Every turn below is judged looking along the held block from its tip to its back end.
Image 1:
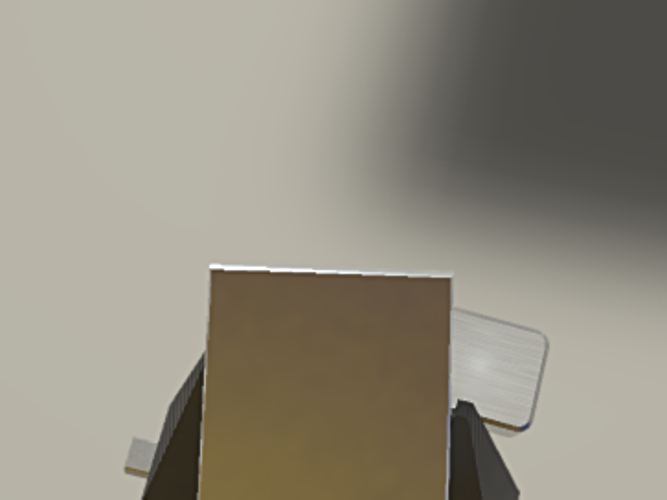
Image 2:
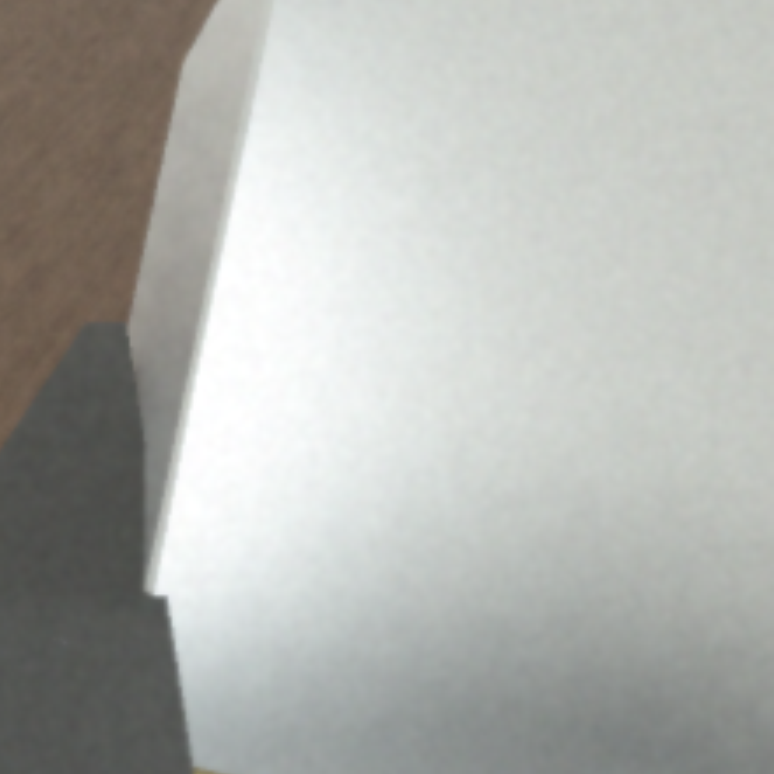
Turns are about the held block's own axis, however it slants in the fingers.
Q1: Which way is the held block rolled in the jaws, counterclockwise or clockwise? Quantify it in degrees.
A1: counterclockwise, 11°
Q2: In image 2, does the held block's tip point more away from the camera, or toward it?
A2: away
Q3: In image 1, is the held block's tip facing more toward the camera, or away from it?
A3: toward
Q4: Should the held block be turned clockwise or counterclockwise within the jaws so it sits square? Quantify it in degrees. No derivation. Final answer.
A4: clockwise, 11°
